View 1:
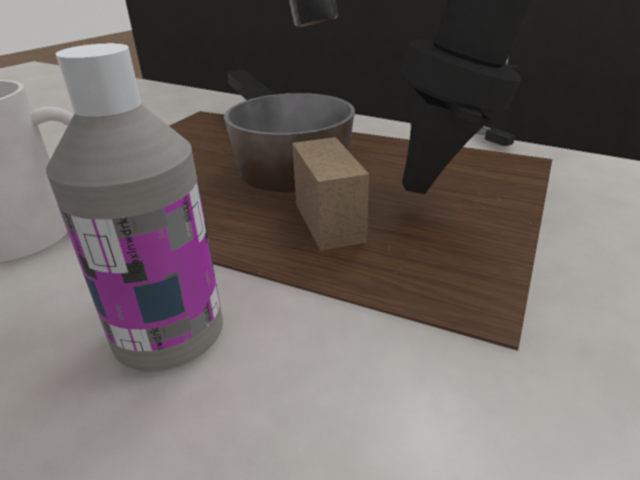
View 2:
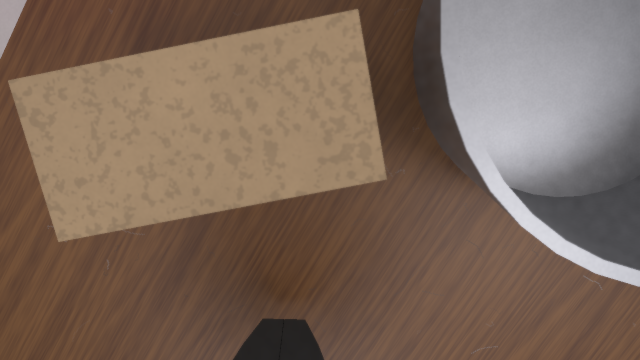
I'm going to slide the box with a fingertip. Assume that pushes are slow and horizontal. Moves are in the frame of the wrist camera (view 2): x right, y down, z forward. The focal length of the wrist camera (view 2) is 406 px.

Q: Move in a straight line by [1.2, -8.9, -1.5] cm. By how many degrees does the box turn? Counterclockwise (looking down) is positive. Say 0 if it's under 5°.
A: 48

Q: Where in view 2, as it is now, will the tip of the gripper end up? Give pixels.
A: [319, 57]

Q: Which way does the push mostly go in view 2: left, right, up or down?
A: up
